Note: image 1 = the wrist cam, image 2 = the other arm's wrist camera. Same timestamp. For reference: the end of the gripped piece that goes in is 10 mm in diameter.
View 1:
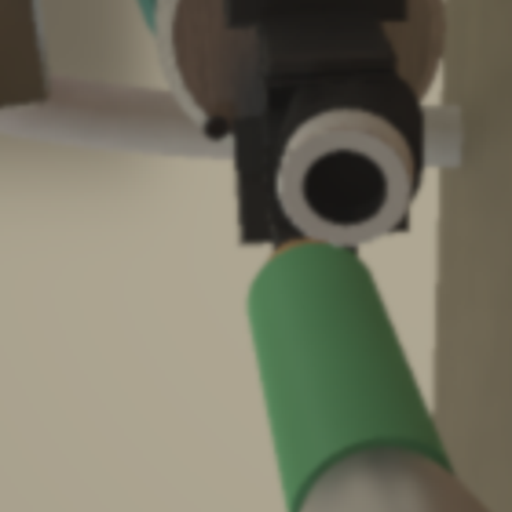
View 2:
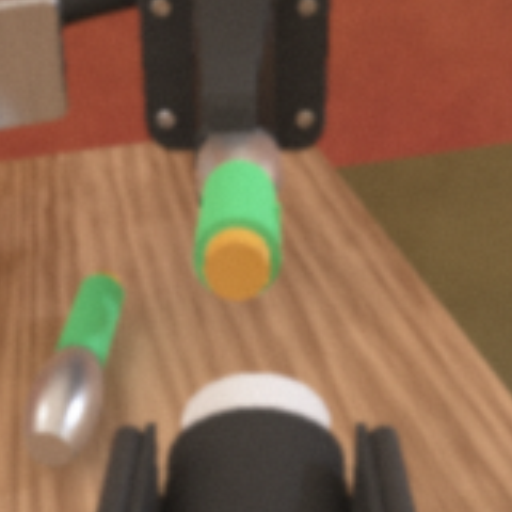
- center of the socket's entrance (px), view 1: [345, 188]
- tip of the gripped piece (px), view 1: [305, 276]
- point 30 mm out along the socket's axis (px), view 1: [324, 301]
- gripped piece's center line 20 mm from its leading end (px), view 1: [334, 374]
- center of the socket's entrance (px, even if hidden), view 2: [256, 424]
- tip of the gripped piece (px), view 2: [236, 271]
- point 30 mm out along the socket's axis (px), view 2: [256, 280]
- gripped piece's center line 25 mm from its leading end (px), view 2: [238, 218]
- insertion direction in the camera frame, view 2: [0.00, 0.45, -0.89]
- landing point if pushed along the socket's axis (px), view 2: [232, 412]
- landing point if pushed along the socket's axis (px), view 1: [328, 169]

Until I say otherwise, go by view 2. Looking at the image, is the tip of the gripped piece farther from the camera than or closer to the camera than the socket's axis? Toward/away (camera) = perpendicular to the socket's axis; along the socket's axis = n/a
closer

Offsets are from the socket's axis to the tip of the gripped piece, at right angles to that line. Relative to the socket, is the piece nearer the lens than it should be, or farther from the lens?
Nearer

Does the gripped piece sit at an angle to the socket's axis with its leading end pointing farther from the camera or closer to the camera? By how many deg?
14 degrees closer

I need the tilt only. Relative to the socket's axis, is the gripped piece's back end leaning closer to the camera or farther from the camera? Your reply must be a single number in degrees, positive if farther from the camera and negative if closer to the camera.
14

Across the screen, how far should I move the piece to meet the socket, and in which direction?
3 mm to the right

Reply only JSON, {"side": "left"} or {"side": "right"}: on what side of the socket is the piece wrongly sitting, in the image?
{"side": "left"}

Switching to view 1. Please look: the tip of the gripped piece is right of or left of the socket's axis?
left

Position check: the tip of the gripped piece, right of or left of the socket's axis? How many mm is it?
3 mm left

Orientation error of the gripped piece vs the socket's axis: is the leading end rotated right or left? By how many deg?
14 degrees left

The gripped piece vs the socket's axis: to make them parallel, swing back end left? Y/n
yes
